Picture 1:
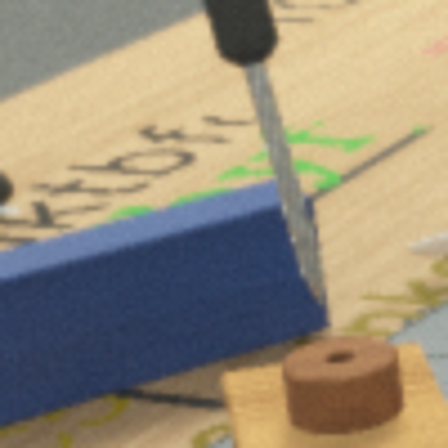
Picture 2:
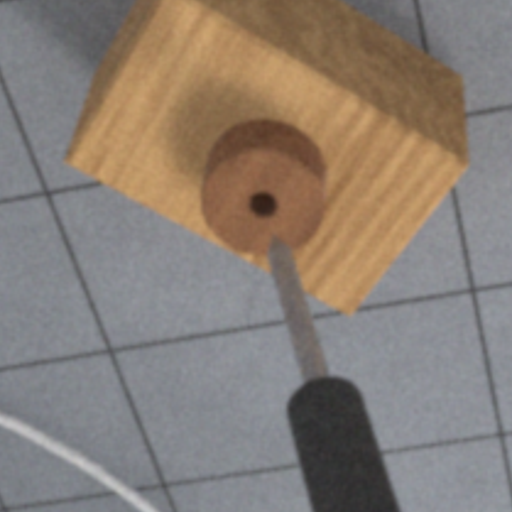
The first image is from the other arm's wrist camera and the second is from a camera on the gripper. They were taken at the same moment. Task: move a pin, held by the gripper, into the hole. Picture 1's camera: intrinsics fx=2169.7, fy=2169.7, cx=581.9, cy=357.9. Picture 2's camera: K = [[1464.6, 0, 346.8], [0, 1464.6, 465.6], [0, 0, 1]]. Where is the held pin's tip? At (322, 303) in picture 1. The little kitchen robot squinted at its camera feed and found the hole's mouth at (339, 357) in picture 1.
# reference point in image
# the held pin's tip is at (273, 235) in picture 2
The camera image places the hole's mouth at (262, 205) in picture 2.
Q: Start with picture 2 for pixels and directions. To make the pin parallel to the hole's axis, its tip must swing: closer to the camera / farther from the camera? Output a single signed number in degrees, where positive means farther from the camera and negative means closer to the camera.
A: -2

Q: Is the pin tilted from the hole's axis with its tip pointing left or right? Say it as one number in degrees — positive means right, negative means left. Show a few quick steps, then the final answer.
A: Tip at (273, 235)
50 mm back along its center line: (349, 489)
If it were straight, that would be at (242, 498)
The difference has a component of 105.2 px right
At about 9.84 px/mm, that's 105.2 / 9.84 = 10.7 mm
Its back end leans asin(10.7 / 50) = 12° that way, so its tip points left
Answer: -12

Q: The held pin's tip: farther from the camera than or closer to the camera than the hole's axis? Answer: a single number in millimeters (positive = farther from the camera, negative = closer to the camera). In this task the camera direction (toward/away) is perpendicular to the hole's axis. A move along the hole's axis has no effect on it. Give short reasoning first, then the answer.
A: Picture 2: tip at (273, 235), hole at (262, 205)
Picture 1: tip at (322, 303), hole at (339, 357)
Let g be the gap along the axis, d the offset away from picture 2's camera, and s the offset to the right in picture 2
s ≈ 2.0 mm
In picture 2 it looks 3.5 mm out along the axis: 0.52 g + 0.86 d - 0.01 s = 3.5
In picture 1 it looks 7.6 mm out along the axis: 0.93 g + 0.18 d + 0.33 s = 7.6
Solving: g = 7.6 mm, d = -0.5 mm
Answer: -0.5

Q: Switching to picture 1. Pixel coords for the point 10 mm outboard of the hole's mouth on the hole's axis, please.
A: (330, 290)

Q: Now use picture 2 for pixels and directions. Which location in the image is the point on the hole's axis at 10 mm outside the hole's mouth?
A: (256, 246)

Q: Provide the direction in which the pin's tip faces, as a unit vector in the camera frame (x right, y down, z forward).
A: [-0.19, -0.64, 0.75]

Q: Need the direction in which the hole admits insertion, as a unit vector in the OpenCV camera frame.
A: [0.03, -0.65, 0.76]

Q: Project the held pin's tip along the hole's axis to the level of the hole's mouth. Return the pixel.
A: (277, 204)

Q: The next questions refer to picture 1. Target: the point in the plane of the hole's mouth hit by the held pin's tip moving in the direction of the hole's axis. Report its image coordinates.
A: (329, 354)

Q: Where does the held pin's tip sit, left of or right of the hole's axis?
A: left

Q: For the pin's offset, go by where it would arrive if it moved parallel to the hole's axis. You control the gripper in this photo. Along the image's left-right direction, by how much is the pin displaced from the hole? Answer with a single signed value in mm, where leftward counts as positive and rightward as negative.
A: +1.4 mm
